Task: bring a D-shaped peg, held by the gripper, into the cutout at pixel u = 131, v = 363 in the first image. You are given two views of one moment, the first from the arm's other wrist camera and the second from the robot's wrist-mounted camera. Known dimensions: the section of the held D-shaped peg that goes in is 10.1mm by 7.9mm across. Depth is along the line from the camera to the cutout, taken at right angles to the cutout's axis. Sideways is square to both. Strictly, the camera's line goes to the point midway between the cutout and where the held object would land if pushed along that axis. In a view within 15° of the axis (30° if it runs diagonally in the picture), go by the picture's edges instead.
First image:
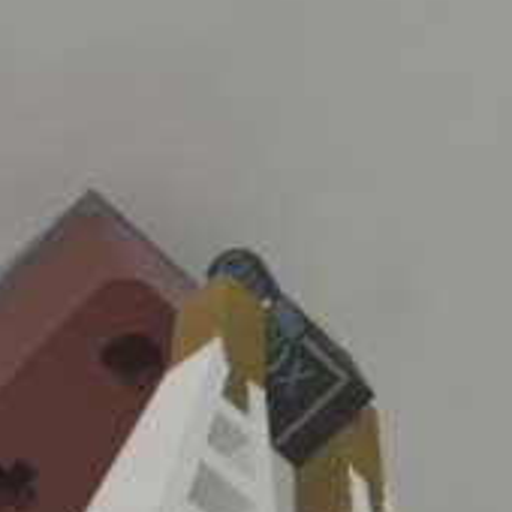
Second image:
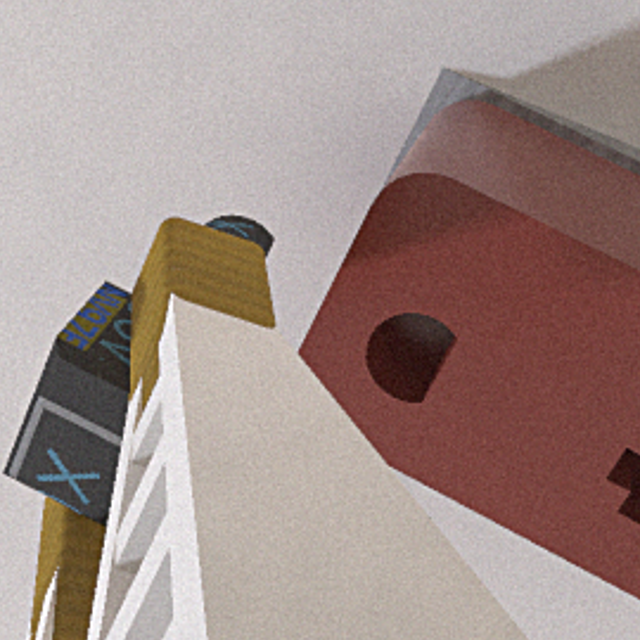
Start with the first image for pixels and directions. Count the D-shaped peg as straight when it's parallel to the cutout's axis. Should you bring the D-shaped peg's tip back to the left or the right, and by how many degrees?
The left, 3°
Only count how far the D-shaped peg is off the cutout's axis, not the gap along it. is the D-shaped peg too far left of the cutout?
no
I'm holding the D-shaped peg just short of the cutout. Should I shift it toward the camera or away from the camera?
I should shift it away from the camera.
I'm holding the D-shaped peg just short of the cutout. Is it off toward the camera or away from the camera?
It's off toward the camera.
